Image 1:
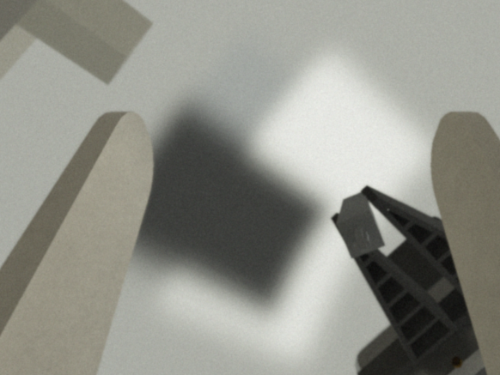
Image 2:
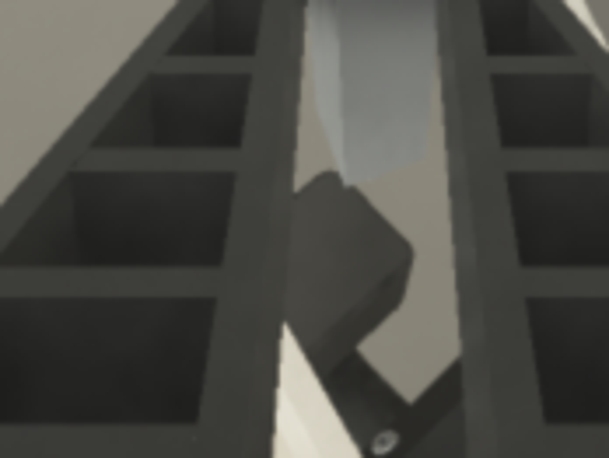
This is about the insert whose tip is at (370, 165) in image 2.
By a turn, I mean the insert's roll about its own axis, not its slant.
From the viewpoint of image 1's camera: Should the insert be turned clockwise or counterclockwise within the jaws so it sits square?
counterclockwise
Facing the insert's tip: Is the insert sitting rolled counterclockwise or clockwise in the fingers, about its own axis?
clockwise
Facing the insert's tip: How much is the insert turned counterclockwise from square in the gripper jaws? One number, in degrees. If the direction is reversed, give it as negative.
-20
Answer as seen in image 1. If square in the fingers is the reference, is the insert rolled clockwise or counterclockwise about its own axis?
clockwise
